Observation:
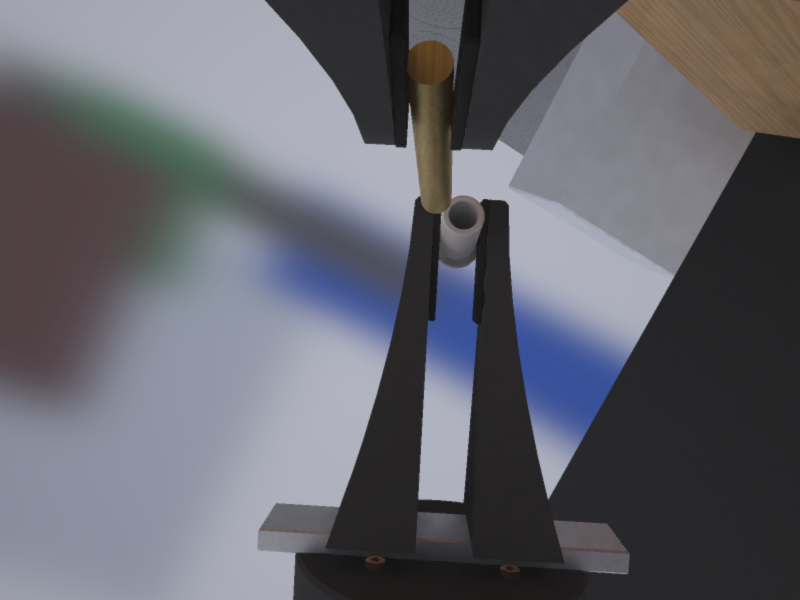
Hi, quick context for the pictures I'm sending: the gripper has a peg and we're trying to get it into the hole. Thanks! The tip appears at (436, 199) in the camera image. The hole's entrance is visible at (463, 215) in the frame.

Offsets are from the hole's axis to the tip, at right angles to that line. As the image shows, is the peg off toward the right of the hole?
No

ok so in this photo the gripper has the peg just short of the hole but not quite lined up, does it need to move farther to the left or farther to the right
farther to the right

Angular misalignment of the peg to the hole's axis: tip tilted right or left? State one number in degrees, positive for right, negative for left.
3

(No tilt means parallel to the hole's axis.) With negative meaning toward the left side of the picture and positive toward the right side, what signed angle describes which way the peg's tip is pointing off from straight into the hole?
+3°

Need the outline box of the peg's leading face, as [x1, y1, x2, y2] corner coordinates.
[421, 184, 451, 213]

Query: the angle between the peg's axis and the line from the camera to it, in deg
20°

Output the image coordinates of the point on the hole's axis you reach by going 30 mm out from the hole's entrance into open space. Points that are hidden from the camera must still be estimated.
(474, 167)

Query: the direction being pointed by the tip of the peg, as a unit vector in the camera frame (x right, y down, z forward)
[0.06, 0.19, 0.98]

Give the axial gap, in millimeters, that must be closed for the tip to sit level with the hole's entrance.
10.9 mm

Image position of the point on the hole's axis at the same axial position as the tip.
(467, 200)

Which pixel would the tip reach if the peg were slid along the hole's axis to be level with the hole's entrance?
(434, 214)
